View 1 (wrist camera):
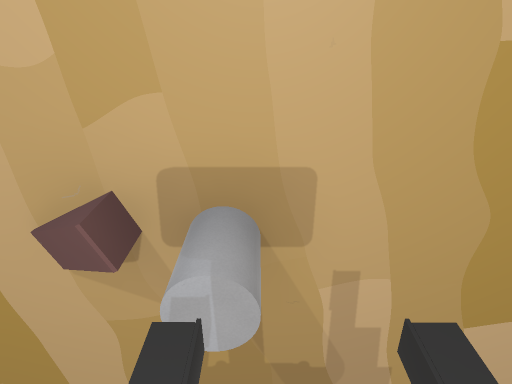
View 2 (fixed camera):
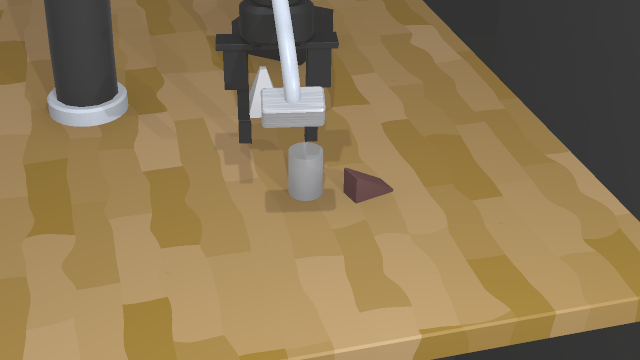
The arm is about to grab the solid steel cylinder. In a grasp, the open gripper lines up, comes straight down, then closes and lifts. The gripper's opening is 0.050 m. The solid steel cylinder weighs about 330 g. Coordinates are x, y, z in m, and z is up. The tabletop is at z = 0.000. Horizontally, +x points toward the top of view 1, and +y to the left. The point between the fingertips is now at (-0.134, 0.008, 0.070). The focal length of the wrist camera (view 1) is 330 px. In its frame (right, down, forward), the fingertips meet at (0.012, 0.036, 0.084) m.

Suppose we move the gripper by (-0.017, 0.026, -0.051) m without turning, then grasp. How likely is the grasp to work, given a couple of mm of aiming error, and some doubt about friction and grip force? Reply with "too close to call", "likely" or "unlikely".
likely

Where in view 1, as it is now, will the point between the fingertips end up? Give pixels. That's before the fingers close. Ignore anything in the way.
(222, 263)

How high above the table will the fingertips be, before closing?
0.019 m

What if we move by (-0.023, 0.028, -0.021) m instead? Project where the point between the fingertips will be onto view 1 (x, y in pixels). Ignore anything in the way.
(209, 333)

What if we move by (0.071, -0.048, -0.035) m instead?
(486, 25)

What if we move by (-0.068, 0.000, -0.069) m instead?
(279, 322)

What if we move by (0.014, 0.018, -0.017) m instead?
(232, 248)

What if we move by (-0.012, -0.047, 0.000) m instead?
(474, 368)
